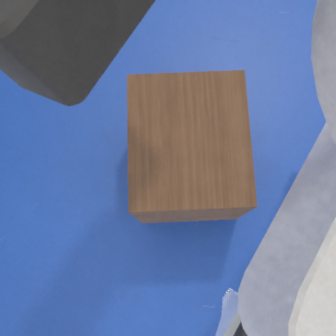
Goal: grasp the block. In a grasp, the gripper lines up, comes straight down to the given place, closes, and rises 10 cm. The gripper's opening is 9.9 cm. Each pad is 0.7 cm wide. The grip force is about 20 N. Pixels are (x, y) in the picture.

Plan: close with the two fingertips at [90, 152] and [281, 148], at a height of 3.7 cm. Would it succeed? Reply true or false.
true
